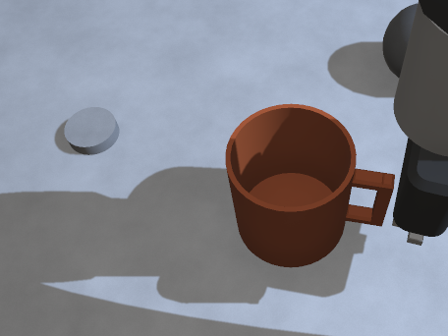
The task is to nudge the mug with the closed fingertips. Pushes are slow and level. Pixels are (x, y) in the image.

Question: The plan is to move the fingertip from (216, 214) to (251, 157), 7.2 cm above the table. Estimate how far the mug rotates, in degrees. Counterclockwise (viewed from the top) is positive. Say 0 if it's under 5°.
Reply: -33
